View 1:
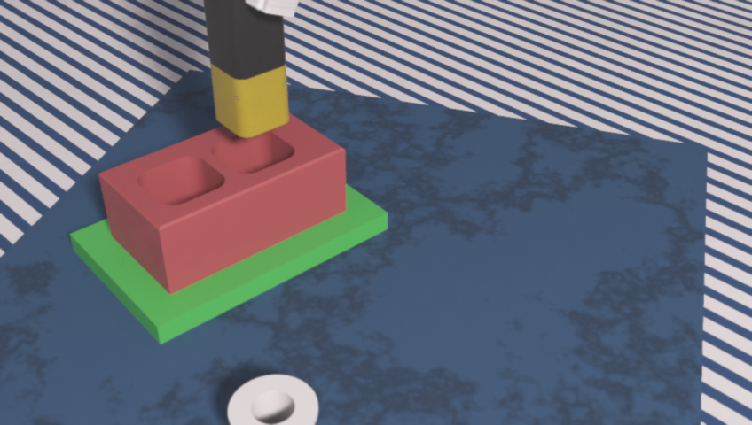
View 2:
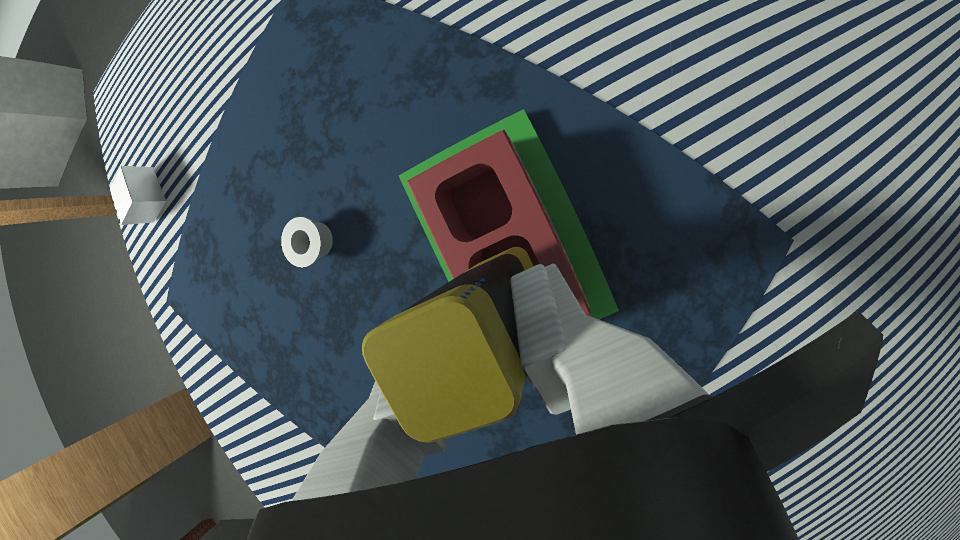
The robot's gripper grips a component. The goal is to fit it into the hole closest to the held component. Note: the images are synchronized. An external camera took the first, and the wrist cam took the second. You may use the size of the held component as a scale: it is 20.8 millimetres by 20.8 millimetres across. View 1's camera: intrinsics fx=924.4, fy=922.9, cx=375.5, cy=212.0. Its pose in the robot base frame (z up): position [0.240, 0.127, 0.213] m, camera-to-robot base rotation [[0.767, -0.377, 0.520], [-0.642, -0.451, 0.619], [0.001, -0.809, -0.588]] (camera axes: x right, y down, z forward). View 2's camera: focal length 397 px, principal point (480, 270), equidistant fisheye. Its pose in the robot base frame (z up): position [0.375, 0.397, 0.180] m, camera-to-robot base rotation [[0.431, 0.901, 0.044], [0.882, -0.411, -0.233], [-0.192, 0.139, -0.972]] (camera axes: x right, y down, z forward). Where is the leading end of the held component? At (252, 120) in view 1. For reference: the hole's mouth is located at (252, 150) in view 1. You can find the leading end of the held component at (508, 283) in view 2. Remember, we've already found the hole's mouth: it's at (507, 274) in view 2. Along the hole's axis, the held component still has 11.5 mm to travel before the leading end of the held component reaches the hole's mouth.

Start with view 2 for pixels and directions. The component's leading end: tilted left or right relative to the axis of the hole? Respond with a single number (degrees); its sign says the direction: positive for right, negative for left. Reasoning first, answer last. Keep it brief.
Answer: Leading end at (508, 283)
50 mm back along its center line: (477, 323)
If it were straight, that would be at (480, 322)
The difference has a component of 2.2 px left
At about 4.49 px/mm, that's 2.2 / 4.49 = 0.5 mm
Its back end leans asin(0.5 / 50) = 1° that way, so its leading end points right
=> 1
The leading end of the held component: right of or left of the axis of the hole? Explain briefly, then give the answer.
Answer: Leading end at (508, 283), hole at (507, 274)
Gap along the axis ≈ 11.5 mm
Pushed straight in, it lands at (512, 277)
Its miss has a component of 4.9 px right
Scale that way ≈ 2.69 px/mm
Offset = 4.9 / 2.69 = 1.8 mm
=> Right
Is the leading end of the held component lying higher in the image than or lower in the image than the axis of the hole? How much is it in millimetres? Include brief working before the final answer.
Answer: Leading end at (508, 283), hole at (507, 274)
Gap along the axis ≈ 11.5 mm
Pushed straight in, it lands at (512, 277)
Its miss has a component of 2.8 px down in the image
Scale that way ≈ 2.68 px/mm
Offset = 2.8 / 2.68 = 1.0 mm
=> 1.0 mm lower
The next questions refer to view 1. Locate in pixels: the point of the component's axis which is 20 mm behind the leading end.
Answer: (248, 69)
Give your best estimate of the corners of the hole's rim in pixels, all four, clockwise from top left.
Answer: (204, 148), (262, 125), (301, 152), (242, 178)
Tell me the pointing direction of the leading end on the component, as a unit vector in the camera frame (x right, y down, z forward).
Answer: [-0.01, 0.80, 0.59]
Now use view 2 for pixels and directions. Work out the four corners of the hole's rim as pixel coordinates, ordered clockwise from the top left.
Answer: (462, 258), (523, 229), (552, 291), (491, 318)
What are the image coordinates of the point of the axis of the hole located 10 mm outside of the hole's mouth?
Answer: (503, 279)
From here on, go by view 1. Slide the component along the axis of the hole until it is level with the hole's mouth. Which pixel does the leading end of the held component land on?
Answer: (255, 147)
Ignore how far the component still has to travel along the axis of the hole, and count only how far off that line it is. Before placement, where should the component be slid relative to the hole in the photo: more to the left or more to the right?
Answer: It should be slid more to the left.
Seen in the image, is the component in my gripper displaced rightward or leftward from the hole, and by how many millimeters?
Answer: Rightward, 0.9 mm
